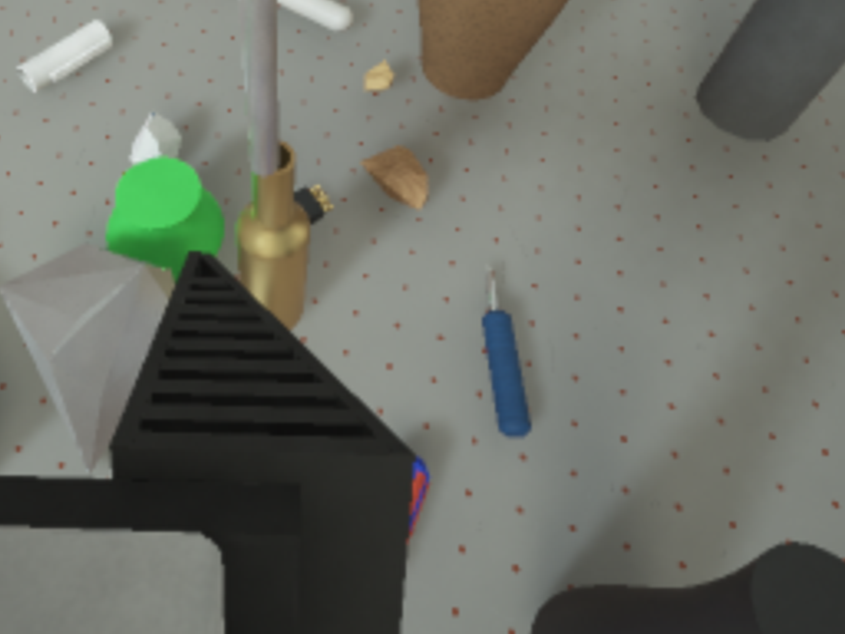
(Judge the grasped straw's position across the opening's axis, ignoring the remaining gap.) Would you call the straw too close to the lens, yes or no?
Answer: Yes
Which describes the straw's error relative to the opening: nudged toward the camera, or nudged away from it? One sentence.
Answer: It's nudged toward the camera.
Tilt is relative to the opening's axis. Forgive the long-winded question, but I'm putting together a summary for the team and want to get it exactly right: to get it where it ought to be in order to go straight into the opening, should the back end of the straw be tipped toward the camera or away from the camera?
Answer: Away
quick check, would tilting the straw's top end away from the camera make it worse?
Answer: no
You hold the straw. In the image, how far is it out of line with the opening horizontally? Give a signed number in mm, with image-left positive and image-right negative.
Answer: +3 mm
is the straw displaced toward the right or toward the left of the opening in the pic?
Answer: toward the left
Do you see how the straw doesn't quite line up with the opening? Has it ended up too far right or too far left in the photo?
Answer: It's ended up too far left.
